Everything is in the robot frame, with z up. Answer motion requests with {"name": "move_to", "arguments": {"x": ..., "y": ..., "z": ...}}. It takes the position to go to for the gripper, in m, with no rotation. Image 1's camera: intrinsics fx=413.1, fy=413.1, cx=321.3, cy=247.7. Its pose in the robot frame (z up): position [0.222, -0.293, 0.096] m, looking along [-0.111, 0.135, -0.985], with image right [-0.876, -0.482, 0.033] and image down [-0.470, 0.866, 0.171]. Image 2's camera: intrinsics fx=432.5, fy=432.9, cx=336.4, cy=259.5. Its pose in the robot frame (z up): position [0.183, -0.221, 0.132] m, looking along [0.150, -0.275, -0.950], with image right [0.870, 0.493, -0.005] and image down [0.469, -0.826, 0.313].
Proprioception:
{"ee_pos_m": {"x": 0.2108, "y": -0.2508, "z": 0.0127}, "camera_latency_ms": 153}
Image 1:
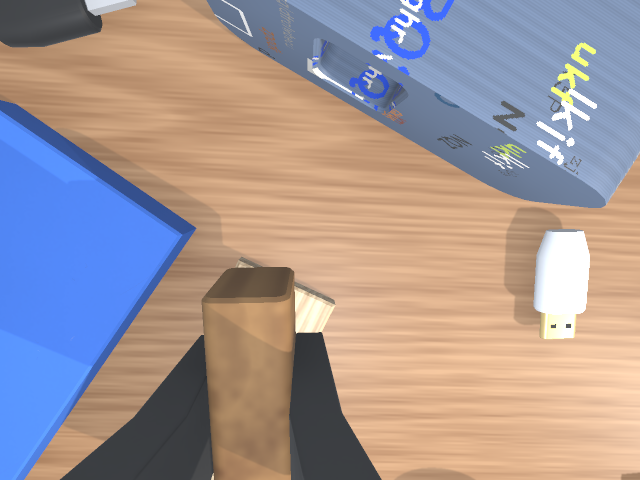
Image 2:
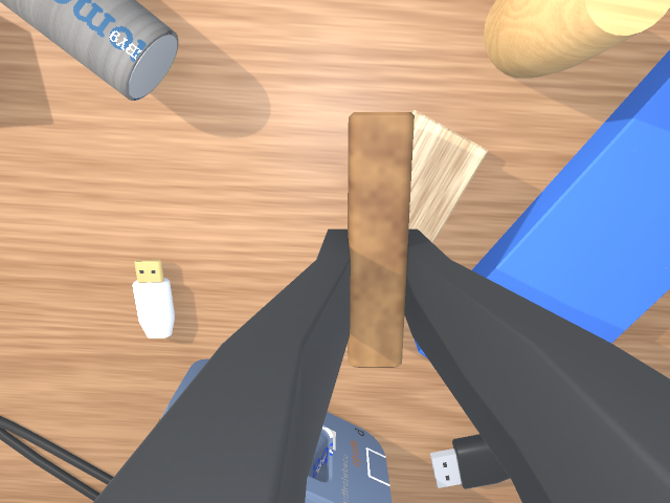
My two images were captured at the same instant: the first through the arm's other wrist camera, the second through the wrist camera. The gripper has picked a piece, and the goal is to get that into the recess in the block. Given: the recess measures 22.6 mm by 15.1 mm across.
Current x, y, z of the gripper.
{"x": 0.2108, "y": -0.2508, "z": 0.0127}
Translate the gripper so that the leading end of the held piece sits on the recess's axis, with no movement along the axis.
{"name": "move_to", "arguments": {"x": 0.2115, "y": -0.2508, "z": 0.0120}}
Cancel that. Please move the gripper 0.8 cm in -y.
{"name": "move_to", "arguments": {"x": 0.2108, "y": -0.2588, "z": 0.0127}}
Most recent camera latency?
153 ms
